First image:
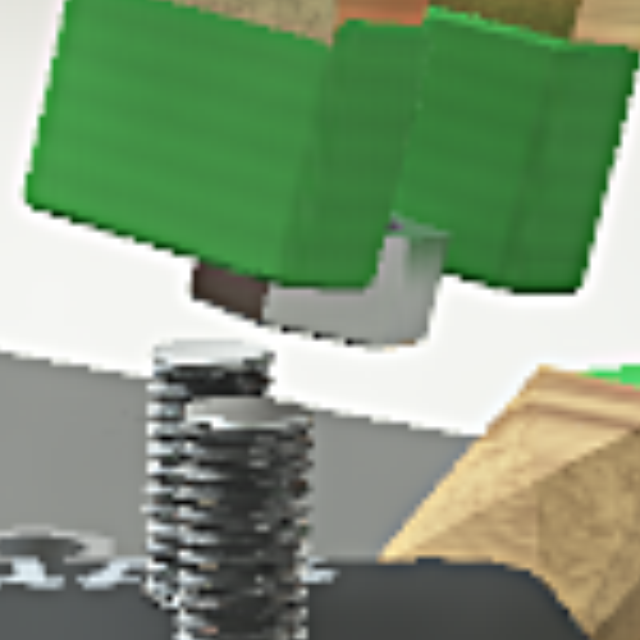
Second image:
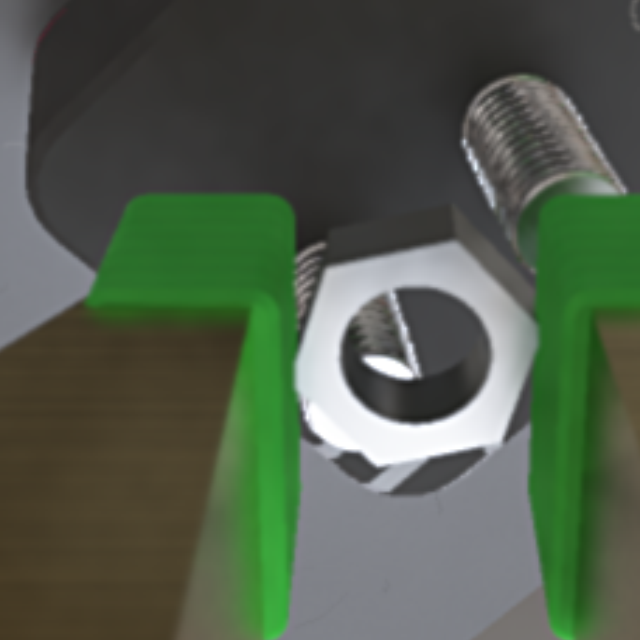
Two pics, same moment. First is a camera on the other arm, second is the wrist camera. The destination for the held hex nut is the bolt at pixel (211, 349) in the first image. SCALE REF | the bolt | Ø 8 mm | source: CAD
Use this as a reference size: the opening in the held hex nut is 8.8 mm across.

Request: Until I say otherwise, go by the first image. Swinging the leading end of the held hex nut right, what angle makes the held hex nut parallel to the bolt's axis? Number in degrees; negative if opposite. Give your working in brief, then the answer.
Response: Leading end at (305, 321)
10 mm back along its center line: (344, 159)
If it were straight, that would be at (311, 156)
The difference has a component of 33.6 px right
At about 16.93 px/mm, that's 33.6 / 16.93 = 2.0 mm
Its tail end leans asin(2.0 / 10) = 12° that way, so its leading end points left
So: 12
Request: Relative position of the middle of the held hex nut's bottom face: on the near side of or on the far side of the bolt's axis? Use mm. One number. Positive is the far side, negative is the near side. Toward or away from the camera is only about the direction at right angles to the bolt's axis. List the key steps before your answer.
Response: The first image: leading end at (305, 321), bolt at (211, 349)
The second image: leading end at (413, 311), bolt at (365, 404)
Let g be the gap along the axis, d the offset away from the first image's camera, and s the offset to the right in the first image
s ≈ 5.6 mm
In the first image it looks 1.8 mm out along the axis: 0.98 g + 0.2 d = 1.8
In the second image it looks 4.3 mm across the axis (right is positive): -0.92 d - 0.39 s = 4.3
Solving: g = 3.3 mm, d = -7.0 mm
So: -7.0
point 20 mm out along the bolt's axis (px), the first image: (220, 28)
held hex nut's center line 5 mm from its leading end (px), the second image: (415, 344)
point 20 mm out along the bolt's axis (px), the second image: (417, 601)
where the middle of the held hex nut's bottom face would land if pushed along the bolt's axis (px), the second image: (405, 286)
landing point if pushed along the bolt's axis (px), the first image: (303, 374)
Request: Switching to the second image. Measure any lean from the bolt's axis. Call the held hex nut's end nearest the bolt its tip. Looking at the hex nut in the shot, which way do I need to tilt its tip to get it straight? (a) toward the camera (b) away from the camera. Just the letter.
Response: a
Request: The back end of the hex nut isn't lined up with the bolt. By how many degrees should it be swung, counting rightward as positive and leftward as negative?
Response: +7°
